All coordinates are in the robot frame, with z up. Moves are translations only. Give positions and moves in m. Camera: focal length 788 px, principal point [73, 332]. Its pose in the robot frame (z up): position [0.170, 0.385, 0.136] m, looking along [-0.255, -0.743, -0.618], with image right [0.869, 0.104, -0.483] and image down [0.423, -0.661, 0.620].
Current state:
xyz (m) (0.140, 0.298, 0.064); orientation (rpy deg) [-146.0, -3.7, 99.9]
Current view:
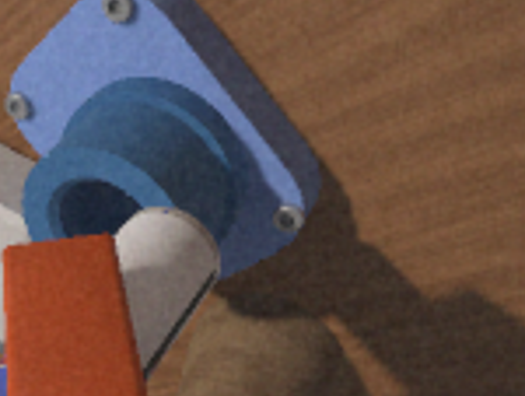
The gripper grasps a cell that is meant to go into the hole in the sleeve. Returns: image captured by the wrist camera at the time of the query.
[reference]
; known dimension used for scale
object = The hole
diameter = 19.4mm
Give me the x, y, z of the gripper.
(0.140, 0.298, 0.064)
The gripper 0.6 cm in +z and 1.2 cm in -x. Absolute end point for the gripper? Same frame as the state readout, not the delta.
(0.128, 0.298, 0.070)
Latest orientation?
[-146.0, -3.7, 99.9]
